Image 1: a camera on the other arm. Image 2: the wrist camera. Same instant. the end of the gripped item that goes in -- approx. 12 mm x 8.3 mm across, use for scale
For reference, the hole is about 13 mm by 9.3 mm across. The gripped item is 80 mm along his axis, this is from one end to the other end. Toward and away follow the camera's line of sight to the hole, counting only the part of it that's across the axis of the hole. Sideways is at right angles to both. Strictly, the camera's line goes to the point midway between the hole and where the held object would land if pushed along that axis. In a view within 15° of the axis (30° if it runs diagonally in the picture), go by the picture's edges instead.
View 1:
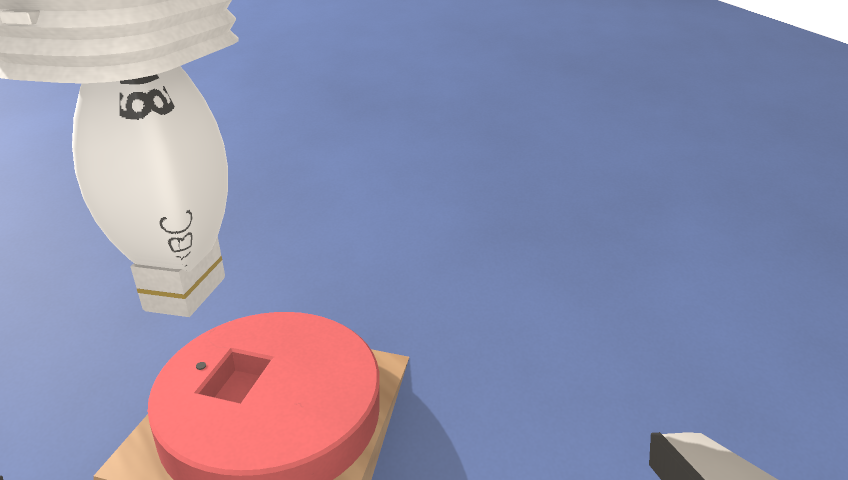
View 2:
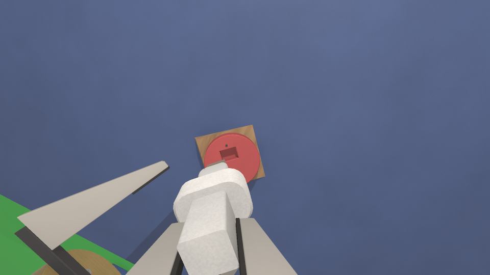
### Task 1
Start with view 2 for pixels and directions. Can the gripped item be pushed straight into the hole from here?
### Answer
Not yet. Twist the gripped item 3° clockwise, as seen from its tail end. Shift the gripped item 8.4 mm to the right and 0.8 mm toward the viewer. Then slide it straight in.

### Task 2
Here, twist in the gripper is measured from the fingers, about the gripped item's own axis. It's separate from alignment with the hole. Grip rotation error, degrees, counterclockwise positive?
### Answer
+16°
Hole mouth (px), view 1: (235, 374)
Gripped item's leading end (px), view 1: (186, 294)
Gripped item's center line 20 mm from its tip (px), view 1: (161, 188)
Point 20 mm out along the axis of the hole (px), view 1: (223, 295)
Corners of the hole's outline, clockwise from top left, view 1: (231, 349), (271, 357), (240, 401), (197, 391)
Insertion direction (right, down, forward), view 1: [-0.04, 0.87, 0.49]
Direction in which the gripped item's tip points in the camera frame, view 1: [-0.01, 0.87, 0.49]
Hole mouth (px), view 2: (229, 154)
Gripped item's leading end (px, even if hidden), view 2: (218, 167)
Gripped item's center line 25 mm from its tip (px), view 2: (216, 182)
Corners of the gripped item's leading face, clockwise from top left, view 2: (208, 164), (224, 159), (227, 170), (211, 175)
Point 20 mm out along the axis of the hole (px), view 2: (230, 163)
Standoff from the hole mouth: 25.6 mm
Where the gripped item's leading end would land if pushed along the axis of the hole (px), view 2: (218, 156)
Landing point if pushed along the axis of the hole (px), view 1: (207, 401)

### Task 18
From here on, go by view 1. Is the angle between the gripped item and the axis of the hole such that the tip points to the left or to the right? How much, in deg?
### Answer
2° right
